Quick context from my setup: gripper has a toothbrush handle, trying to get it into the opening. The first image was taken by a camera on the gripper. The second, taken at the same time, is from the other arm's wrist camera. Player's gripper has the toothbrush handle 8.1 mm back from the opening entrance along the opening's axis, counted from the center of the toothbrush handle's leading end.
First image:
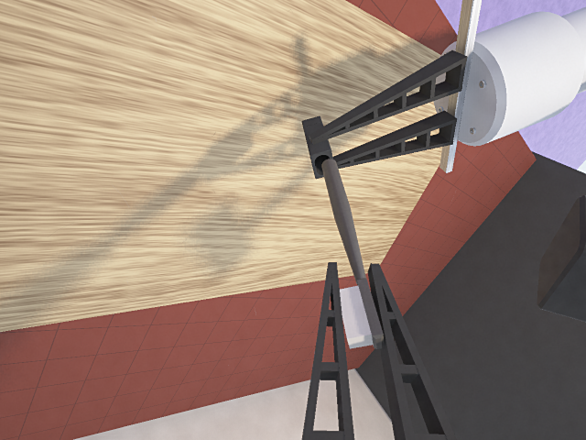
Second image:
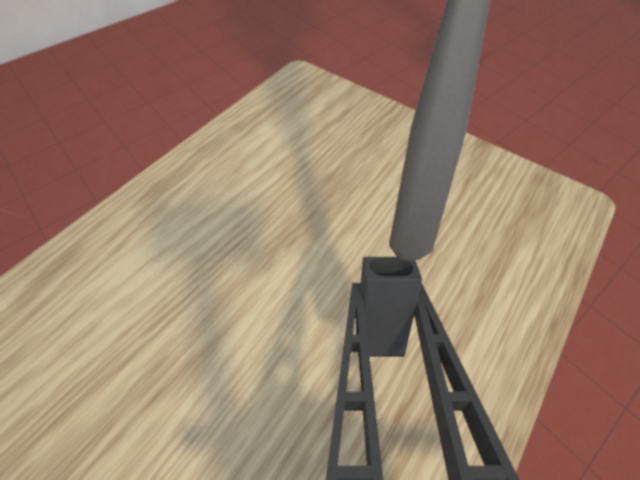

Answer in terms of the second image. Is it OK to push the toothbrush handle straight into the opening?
Not yet. Tilt the toothbrush handle's back end 2° left, pivoting on its leading end. Shift the toothbrush handle 5 mm left and 2 mm away from the camera. Then slide it straight in.

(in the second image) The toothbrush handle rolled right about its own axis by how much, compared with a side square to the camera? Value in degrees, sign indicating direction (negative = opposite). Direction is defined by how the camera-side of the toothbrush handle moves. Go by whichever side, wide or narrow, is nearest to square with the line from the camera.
20

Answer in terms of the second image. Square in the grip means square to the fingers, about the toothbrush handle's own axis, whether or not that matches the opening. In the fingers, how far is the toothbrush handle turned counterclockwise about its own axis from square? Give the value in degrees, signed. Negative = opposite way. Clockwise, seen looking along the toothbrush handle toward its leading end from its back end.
15
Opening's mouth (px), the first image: [323, 165]
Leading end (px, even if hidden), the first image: [328, 165]
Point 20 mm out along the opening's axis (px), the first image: [328, 184]
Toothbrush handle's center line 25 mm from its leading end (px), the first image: [335, 190]
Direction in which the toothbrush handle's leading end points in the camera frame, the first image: [-0.08, -0.69, 0.72]
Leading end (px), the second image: [408, 255]
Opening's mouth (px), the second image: [391, 267]
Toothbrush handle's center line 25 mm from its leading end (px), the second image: [423, 192]
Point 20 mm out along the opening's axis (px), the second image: [398, 222]
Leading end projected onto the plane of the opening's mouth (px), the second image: [405, 272]
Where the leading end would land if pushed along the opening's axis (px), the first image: [326, 158]
